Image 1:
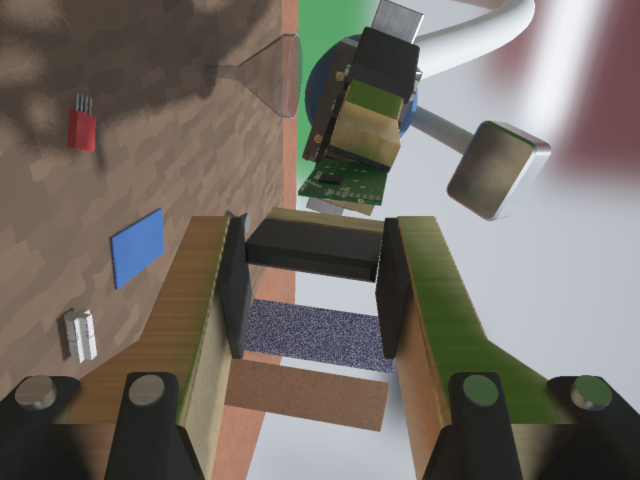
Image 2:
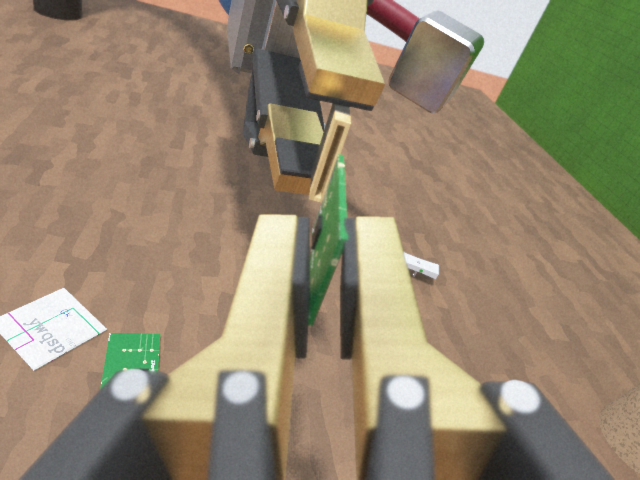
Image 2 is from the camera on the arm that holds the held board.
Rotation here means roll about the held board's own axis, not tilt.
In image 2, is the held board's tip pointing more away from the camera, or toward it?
away

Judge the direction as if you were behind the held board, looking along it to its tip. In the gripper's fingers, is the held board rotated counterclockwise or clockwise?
clockwise

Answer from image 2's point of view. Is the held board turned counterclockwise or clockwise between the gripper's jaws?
clockwise

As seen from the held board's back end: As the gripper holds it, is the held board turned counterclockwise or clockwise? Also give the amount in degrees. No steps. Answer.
clockwise, 15.8°

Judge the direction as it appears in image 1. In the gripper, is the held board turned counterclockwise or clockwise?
counterclockwise
